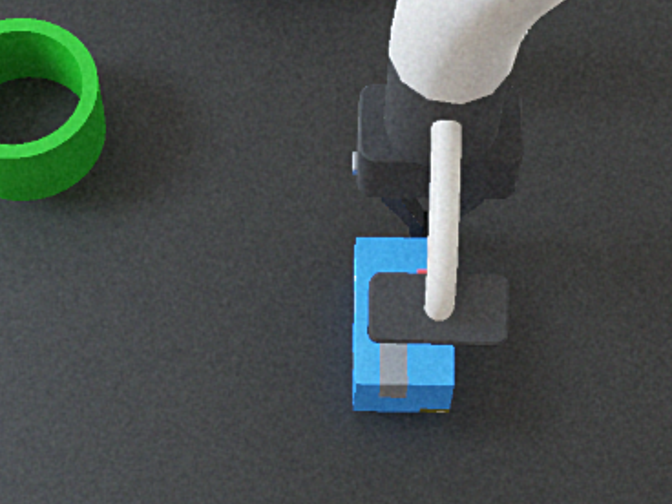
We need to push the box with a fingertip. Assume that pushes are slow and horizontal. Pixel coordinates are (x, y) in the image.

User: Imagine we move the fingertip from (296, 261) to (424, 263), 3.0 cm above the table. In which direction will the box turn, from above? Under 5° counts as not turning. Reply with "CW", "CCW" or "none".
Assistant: CW

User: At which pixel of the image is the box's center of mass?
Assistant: (402, 324)
